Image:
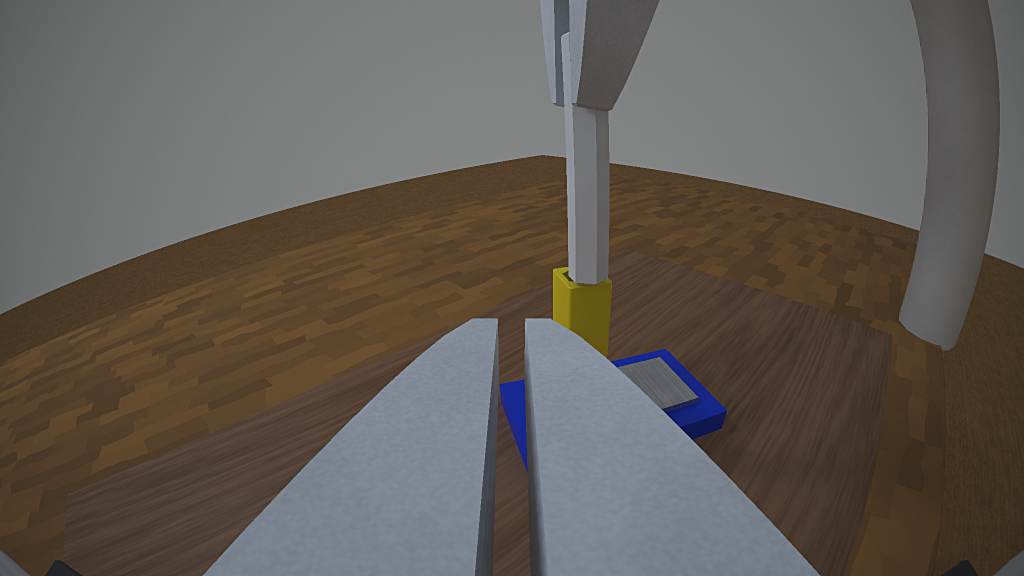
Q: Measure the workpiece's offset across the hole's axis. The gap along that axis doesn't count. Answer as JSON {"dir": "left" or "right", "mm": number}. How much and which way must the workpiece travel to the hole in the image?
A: {"dir": "left", "mm": 2.9}
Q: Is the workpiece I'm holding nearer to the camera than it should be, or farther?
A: It's nearer than it should be.
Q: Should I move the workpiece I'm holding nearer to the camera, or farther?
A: I should move it farther.
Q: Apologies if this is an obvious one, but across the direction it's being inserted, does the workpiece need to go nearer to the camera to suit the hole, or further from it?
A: further
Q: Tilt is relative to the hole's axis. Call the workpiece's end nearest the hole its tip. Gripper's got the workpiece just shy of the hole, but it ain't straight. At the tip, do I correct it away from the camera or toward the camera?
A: Away
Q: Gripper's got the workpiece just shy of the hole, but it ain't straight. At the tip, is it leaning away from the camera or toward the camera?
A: Toward
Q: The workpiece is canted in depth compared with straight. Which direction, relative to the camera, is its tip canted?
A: Toward the camera
